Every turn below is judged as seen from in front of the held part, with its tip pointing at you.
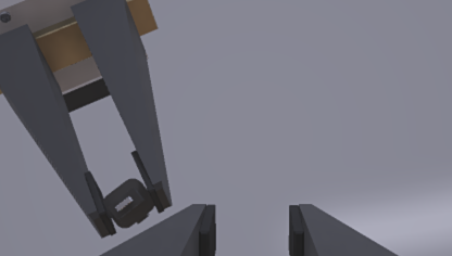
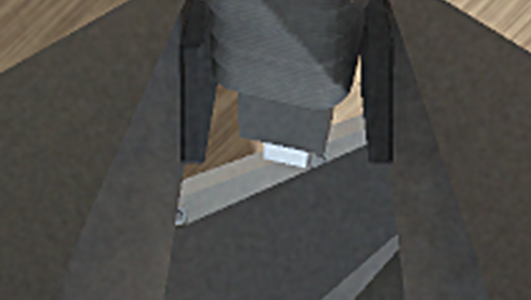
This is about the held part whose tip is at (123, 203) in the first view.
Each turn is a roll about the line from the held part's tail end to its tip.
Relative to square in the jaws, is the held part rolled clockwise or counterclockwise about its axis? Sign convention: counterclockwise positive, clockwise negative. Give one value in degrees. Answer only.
13.1
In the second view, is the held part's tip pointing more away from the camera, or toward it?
away
